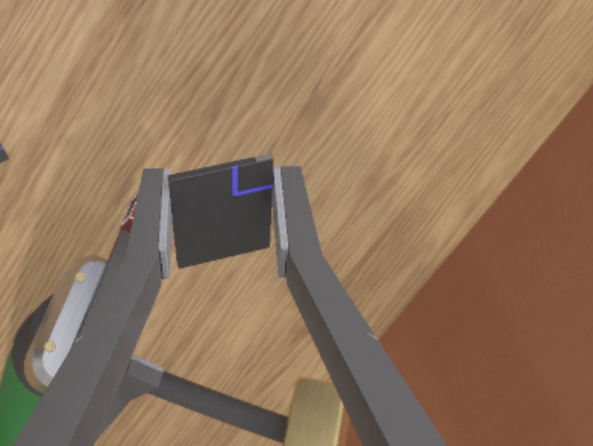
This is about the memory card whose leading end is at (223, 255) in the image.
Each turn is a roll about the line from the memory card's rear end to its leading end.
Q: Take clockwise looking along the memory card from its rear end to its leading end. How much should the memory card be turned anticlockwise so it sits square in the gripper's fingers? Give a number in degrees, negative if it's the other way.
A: -15
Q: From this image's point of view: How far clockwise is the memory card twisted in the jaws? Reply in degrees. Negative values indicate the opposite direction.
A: -15
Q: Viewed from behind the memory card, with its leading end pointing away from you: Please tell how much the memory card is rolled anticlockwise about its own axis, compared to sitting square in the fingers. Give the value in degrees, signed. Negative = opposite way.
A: 15
